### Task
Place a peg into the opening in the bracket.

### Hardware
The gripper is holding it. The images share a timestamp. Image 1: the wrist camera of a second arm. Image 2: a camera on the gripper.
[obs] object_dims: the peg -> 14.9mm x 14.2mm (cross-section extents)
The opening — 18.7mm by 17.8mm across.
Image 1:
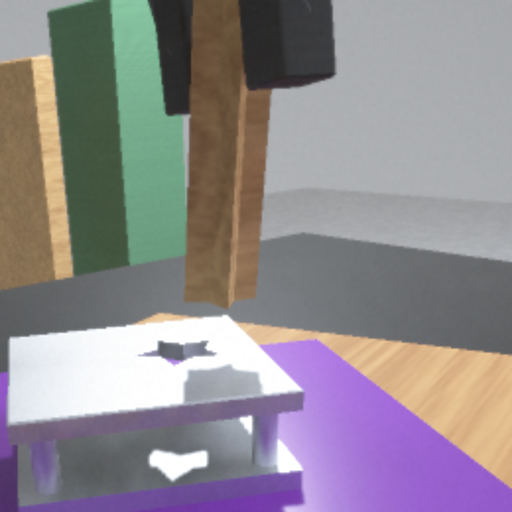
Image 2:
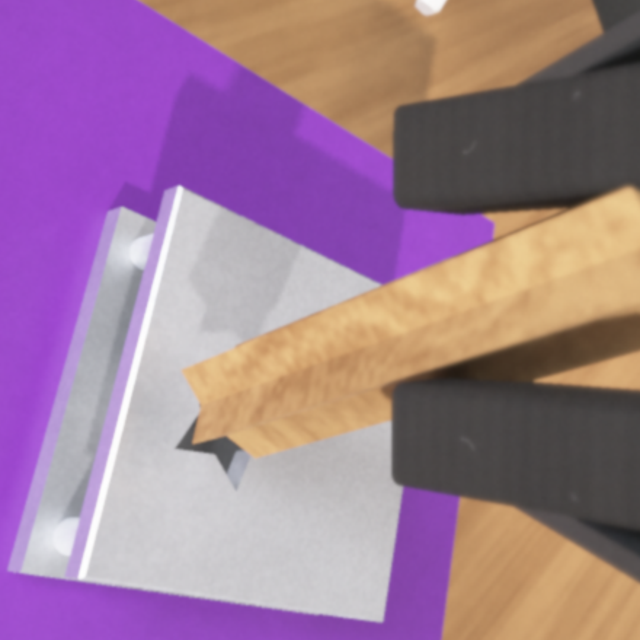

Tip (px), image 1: (217, 295)
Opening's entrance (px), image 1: (180, 351)
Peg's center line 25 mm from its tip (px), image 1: (223, 169)
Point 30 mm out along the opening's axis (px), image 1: (172, 202)
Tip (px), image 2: (230, 402)
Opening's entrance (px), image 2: (232, 421)
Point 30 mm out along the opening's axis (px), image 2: (381, 408)
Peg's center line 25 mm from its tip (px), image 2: (360, 357)
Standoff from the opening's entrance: 11 mm
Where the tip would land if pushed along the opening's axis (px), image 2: (182, 407)
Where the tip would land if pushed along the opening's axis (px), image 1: (218, 346)
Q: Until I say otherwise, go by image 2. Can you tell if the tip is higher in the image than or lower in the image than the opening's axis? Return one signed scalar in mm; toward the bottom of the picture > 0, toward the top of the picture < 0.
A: -2
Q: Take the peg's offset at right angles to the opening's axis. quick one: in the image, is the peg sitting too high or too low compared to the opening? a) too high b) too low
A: a
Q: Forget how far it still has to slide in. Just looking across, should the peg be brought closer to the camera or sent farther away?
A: farther away
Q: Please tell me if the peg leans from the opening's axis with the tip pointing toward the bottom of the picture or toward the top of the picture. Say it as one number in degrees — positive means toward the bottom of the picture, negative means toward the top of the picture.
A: 8.1
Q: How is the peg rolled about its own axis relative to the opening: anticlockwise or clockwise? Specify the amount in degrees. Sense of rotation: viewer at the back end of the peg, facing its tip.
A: 19.6 degrees anticlockwise
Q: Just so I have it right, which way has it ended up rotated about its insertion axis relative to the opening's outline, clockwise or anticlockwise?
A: Anticlockwise
